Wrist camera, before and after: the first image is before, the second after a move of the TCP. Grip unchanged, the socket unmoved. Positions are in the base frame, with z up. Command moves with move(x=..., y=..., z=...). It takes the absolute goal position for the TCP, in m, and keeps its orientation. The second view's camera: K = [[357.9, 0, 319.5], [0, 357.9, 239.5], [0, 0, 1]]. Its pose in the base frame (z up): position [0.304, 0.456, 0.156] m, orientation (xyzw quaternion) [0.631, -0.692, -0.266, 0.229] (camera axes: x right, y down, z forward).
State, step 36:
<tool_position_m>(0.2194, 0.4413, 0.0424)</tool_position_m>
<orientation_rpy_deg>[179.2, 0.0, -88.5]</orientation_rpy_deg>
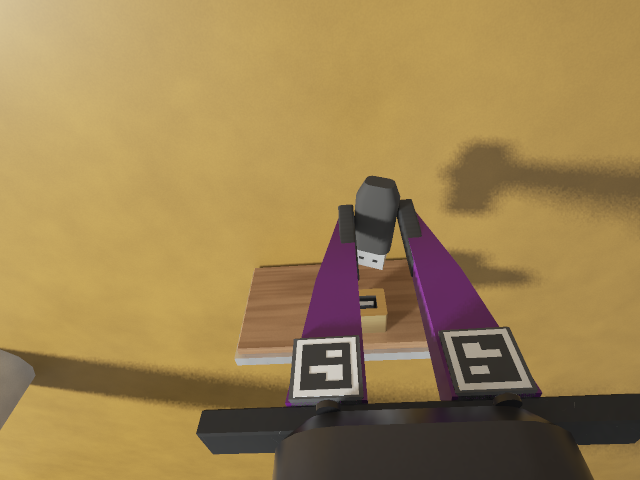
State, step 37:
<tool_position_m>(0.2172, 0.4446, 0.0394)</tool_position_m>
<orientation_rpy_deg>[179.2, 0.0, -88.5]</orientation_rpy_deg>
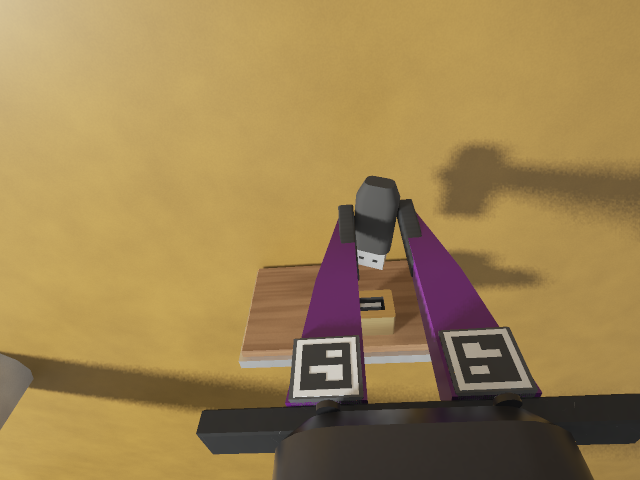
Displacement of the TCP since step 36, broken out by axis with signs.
(-0.0022, 0.0033, -0.0030)

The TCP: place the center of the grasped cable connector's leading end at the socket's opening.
move(x=0.1904, y=0.4447, z=0.0419)

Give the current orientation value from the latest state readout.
[179.2, 0.0, -88.5]
